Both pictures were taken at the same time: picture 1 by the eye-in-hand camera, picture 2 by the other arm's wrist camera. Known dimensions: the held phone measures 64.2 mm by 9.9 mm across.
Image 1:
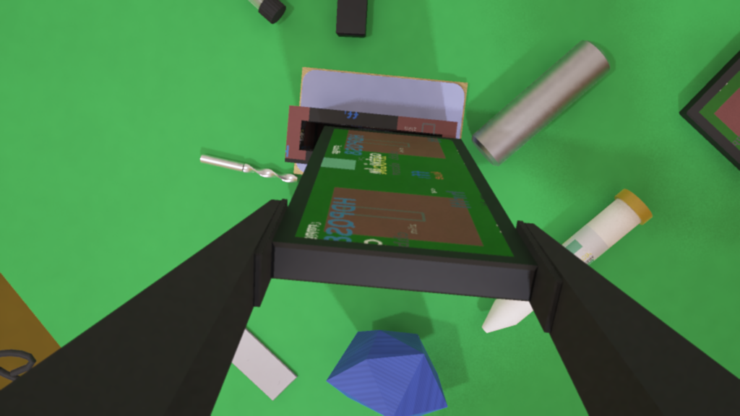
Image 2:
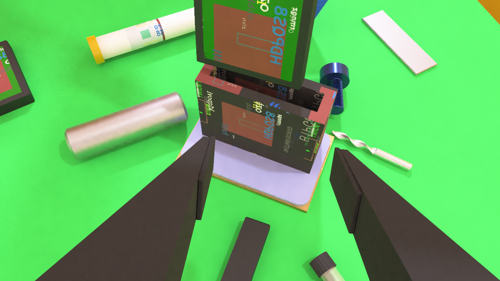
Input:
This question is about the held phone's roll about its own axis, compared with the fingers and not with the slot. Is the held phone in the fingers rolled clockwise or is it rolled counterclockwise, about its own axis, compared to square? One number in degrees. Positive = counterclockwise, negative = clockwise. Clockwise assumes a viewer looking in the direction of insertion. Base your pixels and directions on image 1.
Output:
0
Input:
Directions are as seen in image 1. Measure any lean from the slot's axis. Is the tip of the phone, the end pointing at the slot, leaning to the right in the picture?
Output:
No
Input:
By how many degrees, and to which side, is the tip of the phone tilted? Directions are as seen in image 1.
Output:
2° to the left
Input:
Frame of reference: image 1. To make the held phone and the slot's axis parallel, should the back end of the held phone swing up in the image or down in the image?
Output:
Up
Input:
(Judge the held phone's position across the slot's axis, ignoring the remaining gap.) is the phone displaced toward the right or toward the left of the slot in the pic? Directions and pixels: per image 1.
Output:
toward the right
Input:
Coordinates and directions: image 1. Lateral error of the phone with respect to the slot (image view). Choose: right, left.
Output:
Right
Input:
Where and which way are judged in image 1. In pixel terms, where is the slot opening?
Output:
[370, 142]
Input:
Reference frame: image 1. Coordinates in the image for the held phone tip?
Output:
[391, 142]
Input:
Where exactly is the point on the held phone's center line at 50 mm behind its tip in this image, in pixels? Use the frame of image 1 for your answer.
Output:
[394, 171]
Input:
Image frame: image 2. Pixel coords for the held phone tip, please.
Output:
[249, 71]
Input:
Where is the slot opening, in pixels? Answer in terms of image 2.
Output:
[266, 84]
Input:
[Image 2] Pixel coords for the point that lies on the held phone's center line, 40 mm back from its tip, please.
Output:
[252, 9]
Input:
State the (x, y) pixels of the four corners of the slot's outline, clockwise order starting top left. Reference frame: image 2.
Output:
[219, 58], [324, 93], [317, 112], [209, 75]
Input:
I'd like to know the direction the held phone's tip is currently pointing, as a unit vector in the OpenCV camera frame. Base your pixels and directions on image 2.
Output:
[-0.05, 0.70, 0.71]
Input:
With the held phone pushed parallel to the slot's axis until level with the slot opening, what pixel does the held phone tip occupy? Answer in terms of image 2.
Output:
[249, 80]
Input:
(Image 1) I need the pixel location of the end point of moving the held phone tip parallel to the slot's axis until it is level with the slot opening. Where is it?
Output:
[392, 142]
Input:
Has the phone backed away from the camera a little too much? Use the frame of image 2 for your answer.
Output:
Yes
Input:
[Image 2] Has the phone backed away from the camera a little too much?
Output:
Yes
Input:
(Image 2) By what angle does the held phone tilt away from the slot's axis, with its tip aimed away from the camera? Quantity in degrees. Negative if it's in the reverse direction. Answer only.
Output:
-13
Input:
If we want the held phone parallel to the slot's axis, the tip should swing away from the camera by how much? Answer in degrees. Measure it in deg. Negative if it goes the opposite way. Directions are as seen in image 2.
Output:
+13
